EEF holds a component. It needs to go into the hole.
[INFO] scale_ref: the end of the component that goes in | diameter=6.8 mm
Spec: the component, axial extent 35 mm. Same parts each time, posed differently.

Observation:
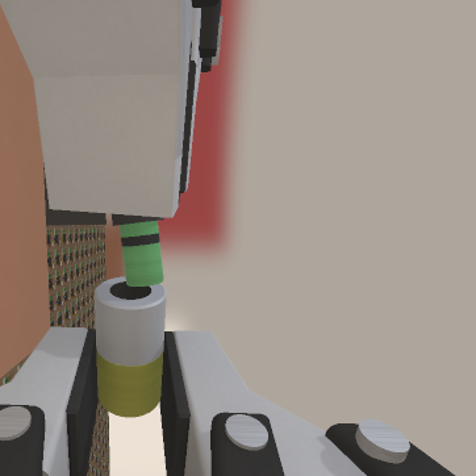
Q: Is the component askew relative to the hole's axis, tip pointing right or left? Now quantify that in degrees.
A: Right, 8°
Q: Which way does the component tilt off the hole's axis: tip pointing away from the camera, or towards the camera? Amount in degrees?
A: Towards, 14°
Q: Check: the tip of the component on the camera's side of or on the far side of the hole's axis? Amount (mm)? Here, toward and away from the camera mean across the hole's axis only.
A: Camera's side, 0.4 mm
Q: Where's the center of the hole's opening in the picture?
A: (130, 289)

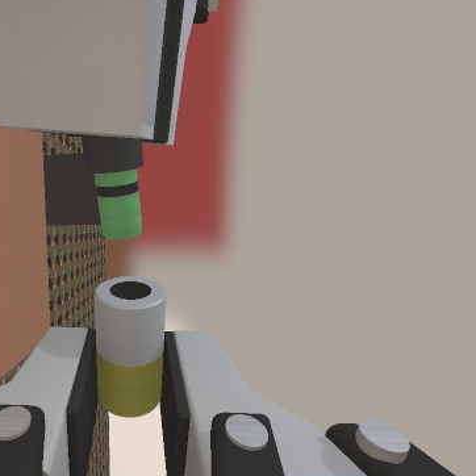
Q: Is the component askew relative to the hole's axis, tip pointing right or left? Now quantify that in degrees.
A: Right, 7°
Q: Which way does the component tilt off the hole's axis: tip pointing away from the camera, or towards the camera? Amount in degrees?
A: Away, 3°
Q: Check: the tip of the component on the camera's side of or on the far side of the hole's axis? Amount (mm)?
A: Far side, 0.3 mm
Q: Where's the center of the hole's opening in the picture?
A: (130, 289)

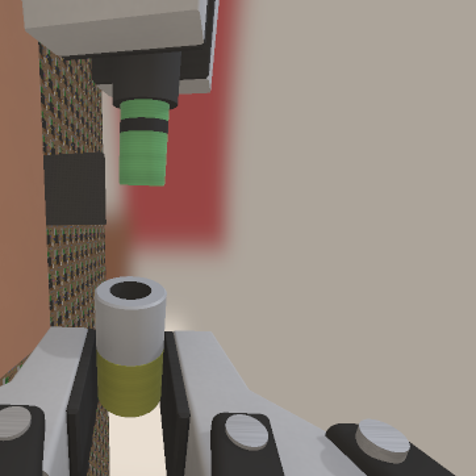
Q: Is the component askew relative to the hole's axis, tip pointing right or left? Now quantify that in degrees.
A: Left, 1°
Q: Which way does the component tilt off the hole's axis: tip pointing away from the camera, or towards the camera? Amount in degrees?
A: Towards, 7°
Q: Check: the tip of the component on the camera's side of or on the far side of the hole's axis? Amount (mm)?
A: Camera's side, 4.7 mm
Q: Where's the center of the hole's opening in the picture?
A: (130, 289)

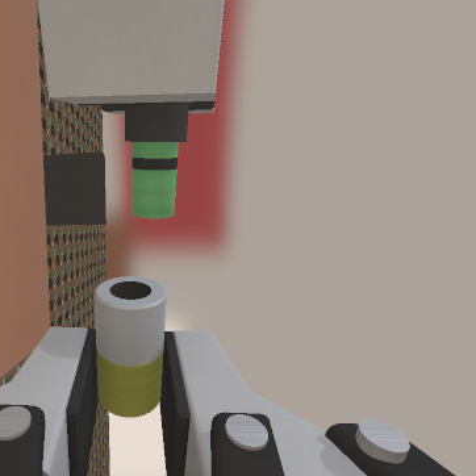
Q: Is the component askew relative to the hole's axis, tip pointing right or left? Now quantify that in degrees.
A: 0°
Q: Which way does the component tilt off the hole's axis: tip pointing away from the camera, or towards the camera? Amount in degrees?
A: 0°
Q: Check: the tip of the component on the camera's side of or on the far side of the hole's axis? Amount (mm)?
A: Camera's side, 2.2 mm
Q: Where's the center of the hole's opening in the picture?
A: (130, 289)

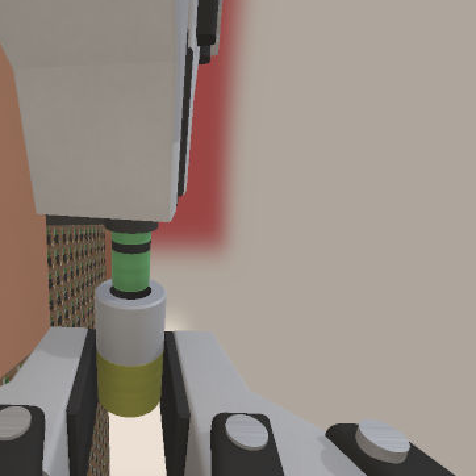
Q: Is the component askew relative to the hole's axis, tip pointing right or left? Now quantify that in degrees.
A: 0°
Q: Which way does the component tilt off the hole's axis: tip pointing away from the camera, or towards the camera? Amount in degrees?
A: 0°
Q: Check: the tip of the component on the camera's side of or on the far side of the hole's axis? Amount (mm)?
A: 0.0 mm
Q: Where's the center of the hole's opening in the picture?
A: (130, 289)

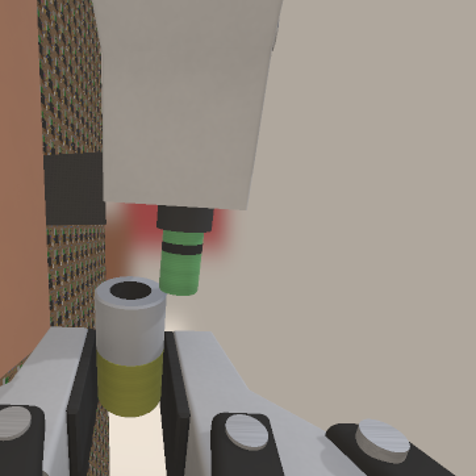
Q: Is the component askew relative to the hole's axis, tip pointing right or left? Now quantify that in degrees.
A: Left, 2°
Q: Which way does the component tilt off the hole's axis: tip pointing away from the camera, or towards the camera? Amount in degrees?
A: Towards, 7°
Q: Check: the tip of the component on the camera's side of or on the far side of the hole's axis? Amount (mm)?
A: Camera's side, 1.4 mm
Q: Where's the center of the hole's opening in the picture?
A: (130, 289)

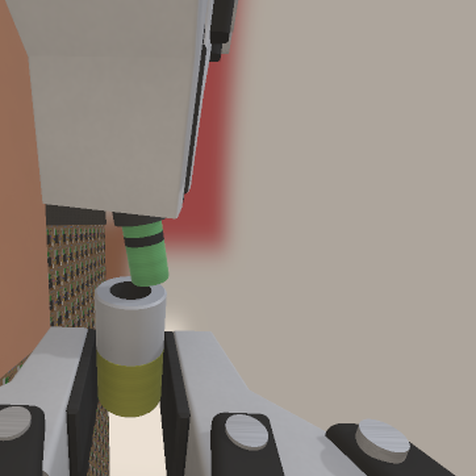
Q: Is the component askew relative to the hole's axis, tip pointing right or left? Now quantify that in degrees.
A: Right, 10°
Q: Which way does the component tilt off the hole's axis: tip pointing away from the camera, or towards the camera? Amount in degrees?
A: Towards, 3°
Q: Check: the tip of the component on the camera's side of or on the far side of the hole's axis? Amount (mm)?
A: Camera's side, 0.5 mm
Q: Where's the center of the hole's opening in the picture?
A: (130, 289)

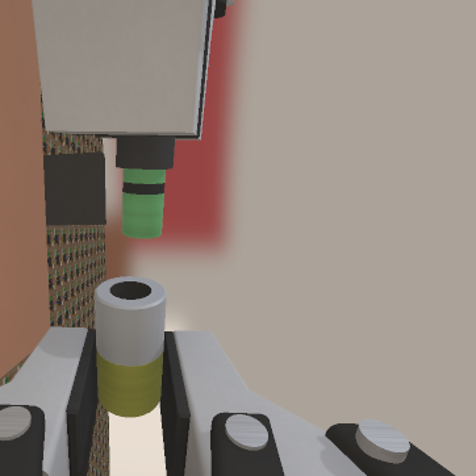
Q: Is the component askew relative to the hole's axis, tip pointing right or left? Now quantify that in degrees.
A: Left, 1°
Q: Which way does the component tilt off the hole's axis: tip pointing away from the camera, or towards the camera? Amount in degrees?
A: Towards, 2°
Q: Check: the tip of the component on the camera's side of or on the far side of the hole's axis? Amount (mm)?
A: Camera's side, 0.2 mm
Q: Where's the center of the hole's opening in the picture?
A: (130, 289)
